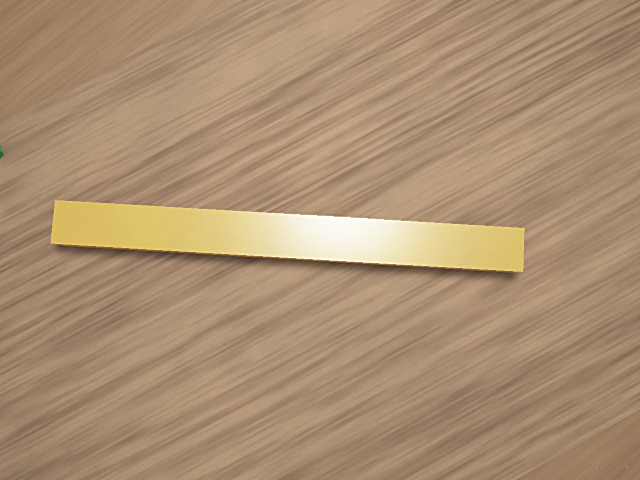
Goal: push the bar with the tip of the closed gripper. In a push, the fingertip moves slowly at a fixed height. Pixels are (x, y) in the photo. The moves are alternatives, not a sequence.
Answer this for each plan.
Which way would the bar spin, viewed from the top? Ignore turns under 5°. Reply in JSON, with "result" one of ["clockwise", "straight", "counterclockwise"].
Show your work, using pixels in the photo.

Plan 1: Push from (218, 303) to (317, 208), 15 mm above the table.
Center of mass: (288, 237)
The line of the push goes through the center of mass.
That leaves almost no lever to turn it.
Answer: {"result": "straight"}

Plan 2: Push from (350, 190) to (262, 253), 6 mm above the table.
Center of mass: (288, 237)
Looking along the push, its line passes 2 mm right of the center of mass.
That leaves almost no lever to turn it.
Answer: {"result": "straight"}

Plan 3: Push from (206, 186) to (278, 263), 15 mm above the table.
Center of mass: (288, 237)
Looking along the push, its line passes 15 mm right of the center of mass.
Pushing on the right turns it counterclockwise.
Answer: {"result": "counterclockwise"}

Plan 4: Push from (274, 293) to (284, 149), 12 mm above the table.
Center of mass: (288, 237)
Looking along the push, its line passes 6 mm left of the center of mass.
Pushing on the left turns it clockwise.
Answer: {"result": "clockwise"}

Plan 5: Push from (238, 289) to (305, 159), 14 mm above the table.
Center of mass: (288, 237)
Looking along the push, its line passes 12 mm left of the center of mass.
Pushing on the left turns it clockwise.
Answer: {"result": "clockwise"}

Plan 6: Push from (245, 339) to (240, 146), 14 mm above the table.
Center of mass: (288, 237)
Looking along the push, its line passes 27 mm left of the center of mass.
Pushing on the left turns it clockwise.
Answer: {"result": "clockwise"}

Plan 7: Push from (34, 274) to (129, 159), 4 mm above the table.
Center of mass: (288, 237)
Looking along the push, its line passes 107 mm left of the center of mass.
Pushing on the left turns it clockwise.
Answer: {"result": "clockwise"}

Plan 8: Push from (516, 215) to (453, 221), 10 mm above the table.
Center of mass: (288, 237)
Looking along the push, its line passes 1 mm right of the center of mass.
That leaves almost no lever to turn it.
Answer: {"result": "straight"}
